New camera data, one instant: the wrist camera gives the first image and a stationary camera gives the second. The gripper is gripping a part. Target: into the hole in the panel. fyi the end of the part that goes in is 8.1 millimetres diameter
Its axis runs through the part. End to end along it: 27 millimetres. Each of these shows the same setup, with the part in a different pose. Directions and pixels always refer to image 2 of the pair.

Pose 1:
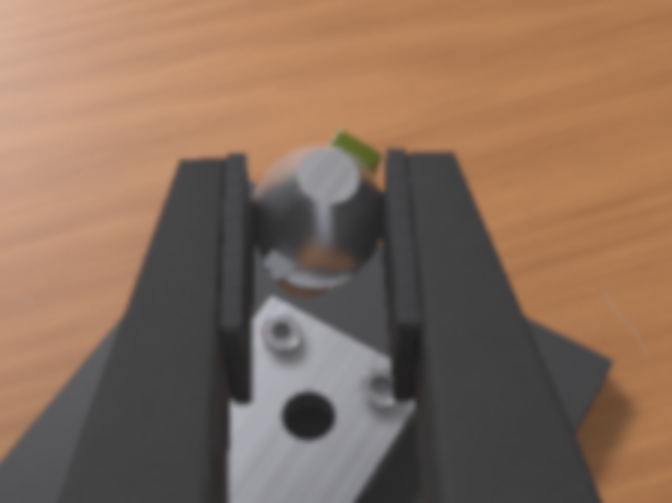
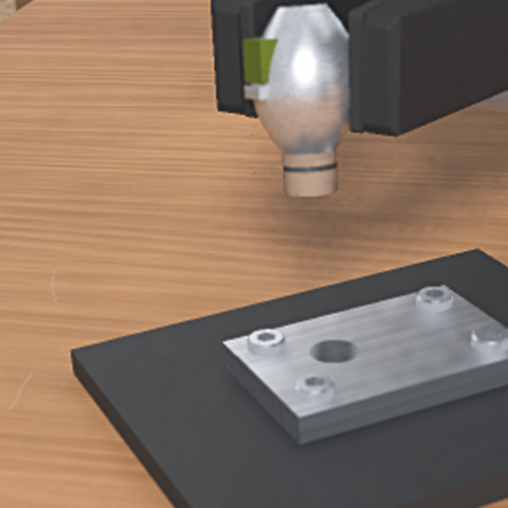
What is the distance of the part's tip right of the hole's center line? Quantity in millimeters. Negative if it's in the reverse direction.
-3.2
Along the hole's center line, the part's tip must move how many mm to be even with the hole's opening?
29.9 mm

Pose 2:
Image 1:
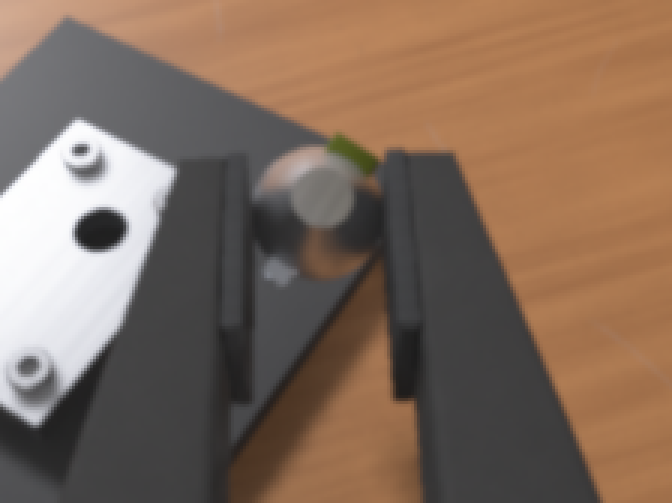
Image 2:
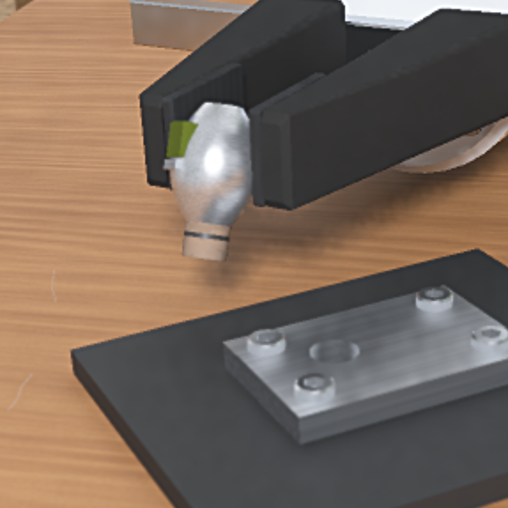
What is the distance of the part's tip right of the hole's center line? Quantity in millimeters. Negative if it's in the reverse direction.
-21.7
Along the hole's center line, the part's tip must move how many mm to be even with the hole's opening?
7.8 mm
